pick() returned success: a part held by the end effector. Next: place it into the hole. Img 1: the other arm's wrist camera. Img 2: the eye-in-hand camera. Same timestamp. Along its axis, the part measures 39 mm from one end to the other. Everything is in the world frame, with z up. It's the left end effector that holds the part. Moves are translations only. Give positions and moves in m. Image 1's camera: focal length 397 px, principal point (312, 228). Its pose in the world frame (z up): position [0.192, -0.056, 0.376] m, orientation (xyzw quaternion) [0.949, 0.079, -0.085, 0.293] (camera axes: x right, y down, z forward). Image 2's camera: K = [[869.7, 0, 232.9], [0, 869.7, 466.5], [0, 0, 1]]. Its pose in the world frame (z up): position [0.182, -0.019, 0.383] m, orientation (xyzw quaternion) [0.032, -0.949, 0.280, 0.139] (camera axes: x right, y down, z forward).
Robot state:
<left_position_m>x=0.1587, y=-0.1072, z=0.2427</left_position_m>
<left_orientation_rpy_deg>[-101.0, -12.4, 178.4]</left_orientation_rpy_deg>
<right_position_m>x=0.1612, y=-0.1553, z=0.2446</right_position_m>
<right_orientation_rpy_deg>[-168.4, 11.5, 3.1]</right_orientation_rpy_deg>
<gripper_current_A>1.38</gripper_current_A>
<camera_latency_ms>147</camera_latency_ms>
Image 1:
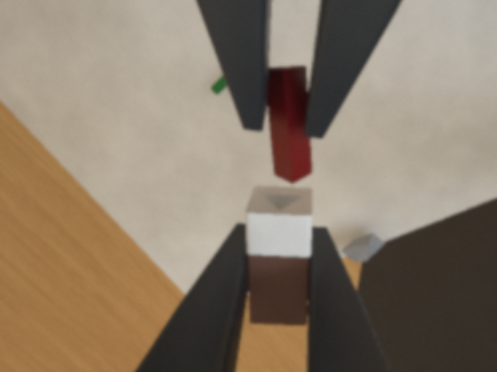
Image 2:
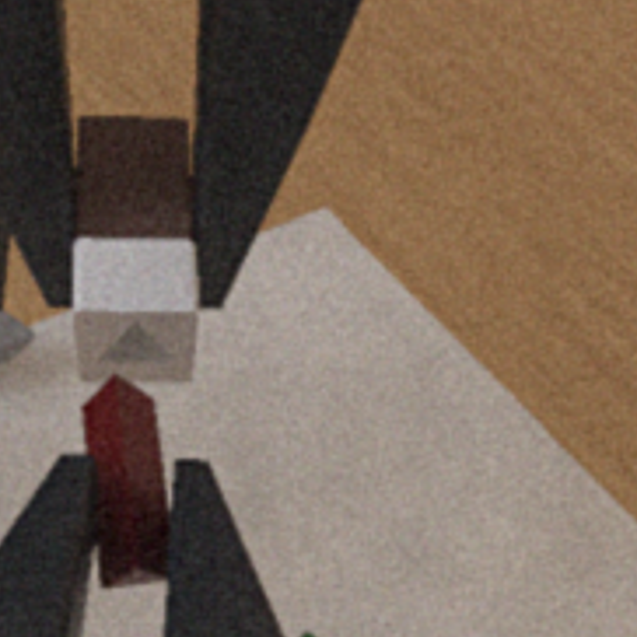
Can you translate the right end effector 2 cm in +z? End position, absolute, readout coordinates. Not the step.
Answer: x=0.1612, y=-0.1553, z=0.2646

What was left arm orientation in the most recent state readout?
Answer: [-101.0, -12.4, 178.4]
